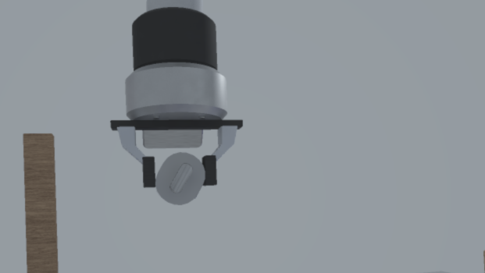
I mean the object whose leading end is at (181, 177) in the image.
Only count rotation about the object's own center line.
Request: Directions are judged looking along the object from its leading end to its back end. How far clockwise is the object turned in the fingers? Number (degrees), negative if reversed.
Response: +31.0

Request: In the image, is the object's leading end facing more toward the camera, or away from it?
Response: Toward
